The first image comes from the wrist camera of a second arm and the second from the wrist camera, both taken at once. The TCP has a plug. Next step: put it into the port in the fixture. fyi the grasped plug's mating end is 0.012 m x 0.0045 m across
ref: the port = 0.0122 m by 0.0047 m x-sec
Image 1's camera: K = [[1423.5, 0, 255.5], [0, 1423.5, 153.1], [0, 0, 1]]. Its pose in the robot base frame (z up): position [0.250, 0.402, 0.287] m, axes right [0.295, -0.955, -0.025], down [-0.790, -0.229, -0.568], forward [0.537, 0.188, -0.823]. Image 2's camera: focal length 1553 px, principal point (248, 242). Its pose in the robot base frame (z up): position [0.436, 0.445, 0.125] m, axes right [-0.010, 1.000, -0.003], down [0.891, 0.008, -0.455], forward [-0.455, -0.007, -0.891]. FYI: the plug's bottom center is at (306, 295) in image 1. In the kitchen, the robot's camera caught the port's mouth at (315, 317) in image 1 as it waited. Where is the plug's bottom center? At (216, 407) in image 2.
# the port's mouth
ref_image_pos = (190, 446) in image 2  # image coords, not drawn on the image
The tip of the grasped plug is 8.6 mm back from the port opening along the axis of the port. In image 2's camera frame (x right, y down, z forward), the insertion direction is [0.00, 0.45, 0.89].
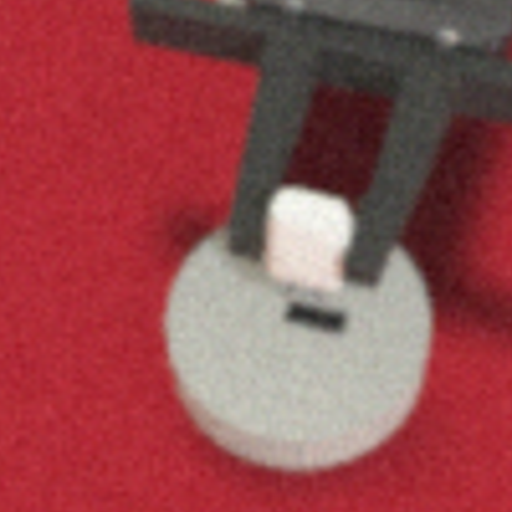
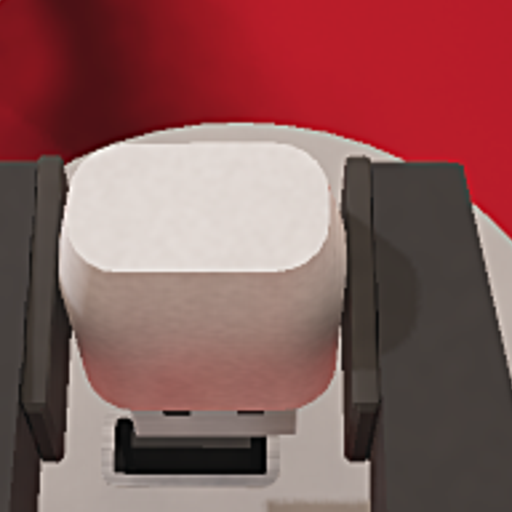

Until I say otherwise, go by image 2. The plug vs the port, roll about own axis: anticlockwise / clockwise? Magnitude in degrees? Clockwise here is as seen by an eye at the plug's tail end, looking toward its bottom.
1° anticlockwise

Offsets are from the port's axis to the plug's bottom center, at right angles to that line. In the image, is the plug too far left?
No

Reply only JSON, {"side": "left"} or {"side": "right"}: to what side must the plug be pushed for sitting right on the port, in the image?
{"side": "left"}

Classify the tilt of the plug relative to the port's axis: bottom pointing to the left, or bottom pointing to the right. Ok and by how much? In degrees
1° right

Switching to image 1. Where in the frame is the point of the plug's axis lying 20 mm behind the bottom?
(308, 246)

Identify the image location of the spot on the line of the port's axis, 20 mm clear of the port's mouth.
(316, 271)

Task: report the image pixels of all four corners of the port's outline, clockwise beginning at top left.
(292, 301), (345, 315), (339, 333), (286, 319)

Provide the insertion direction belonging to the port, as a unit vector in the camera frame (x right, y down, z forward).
[0.03, 0.57, 0.82]

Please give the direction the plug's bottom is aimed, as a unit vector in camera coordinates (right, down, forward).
[0.01, 0.58, 0.81]

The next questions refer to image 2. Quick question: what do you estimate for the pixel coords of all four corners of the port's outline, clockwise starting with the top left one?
(115, 418), (267, 419), (267, 475), (112, 474)

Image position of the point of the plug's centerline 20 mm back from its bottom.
(206, 300)

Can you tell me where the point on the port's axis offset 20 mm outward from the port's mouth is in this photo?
(180, 347)

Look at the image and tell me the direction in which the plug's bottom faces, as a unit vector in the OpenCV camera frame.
[0.01, 0.44, 0.90]

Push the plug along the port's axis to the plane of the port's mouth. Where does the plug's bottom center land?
(218, 446)

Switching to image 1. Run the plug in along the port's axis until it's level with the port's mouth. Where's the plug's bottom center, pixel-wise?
(306, 314)

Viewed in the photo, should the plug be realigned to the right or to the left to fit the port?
Right

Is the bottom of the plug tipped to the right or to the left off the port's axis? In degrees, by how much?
1° left

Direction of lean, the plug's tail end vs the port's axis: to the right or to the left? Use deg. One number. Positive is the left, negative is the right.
-1
